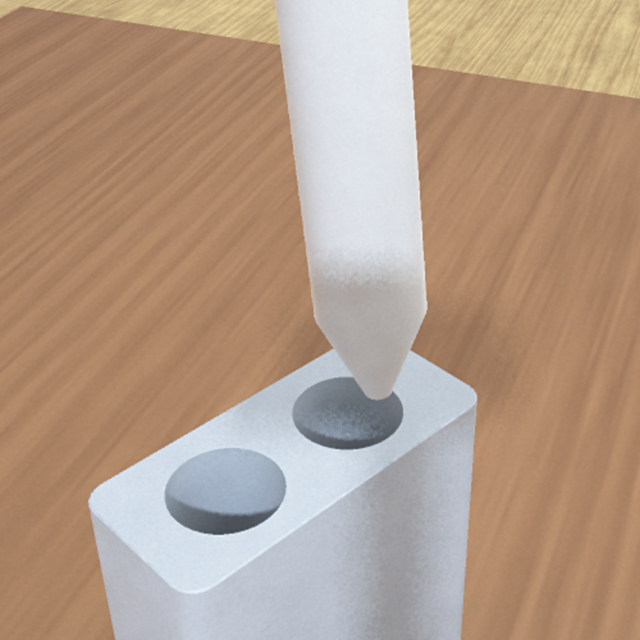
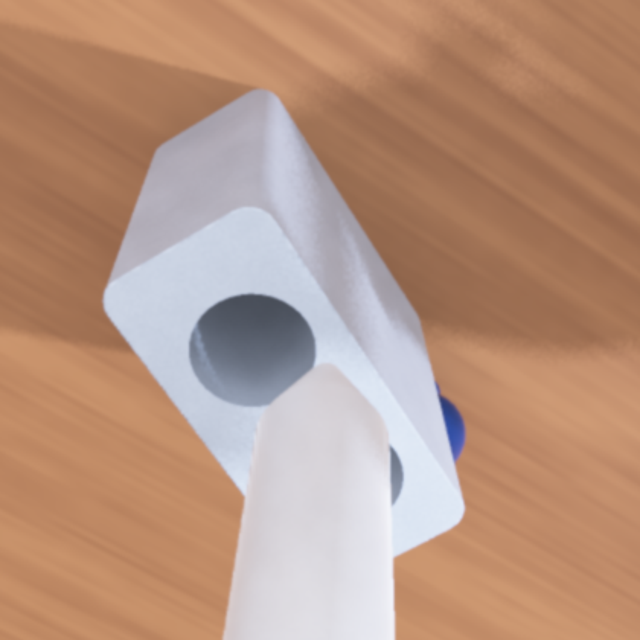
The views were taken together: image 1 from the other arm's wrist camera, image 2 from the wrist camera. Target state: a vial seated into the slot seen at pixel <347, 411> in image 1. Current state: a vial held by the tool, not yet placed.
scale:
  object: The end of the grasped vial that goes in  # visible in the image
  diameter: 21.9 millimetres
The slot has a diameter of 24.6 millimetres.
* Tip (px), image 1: (378, 391)
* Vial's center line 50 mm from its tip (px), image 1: (357, 168)
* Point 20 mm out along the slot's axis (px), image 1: (346, 339)
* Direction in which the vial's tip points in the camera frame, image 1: [0.08, 0.86, 0.51]
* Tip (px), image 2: (326, 375)
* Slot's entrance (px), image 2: (252, 351)
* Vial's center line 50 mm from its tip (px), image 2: (313, 572)
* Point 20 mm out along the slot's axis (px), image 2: (249, 404)
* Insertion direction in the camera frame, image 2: [-0.02, -0.37, 0.93]
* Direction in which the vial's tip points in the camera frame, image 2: [0.04, -0.43, 0.90]
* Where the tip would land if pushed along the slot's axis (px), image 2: (323, 334)
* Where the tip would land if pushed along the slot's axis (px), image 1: (378, 450)

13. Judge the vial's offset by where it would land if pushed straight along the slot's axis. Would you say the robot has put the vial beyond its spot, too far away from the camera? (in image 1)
No

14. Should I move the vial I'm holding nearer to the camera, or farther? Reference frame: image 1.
I should move it farther.

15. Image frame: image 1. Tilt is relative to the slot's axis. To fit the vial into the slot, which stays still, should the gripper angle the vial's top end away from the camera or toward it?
Angle the top end 3 degrees toward the camera.

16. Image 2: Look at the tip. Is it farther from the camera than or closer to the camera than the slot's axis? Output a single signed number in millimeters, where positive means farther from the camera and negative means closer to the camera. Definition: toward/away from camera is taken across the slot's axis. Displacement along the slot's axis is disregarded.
-4
